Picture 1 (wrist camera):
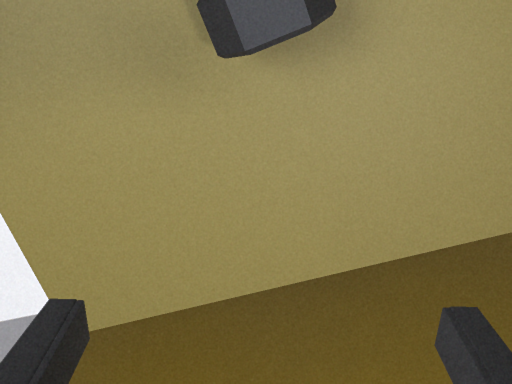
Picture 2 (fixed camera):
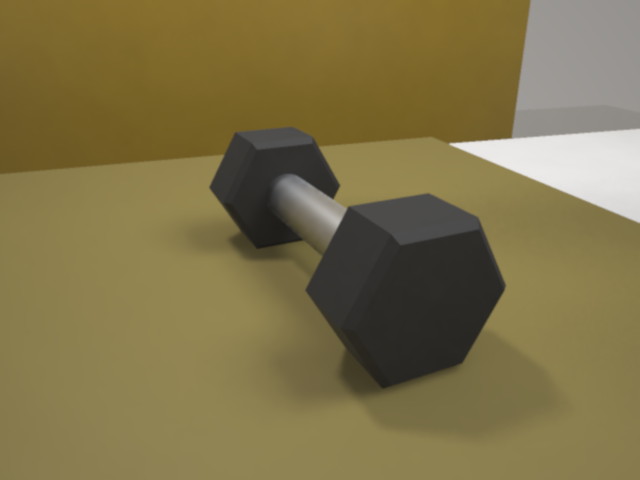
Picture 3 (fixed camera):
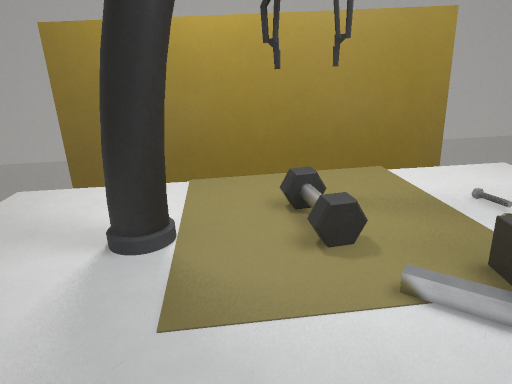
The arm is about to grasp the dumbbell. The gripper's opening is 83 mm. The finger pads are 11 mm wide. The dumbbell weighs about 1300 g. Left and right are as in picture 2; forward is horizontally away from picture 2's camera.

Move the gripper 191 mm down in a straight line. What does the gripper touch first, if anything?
Nothing
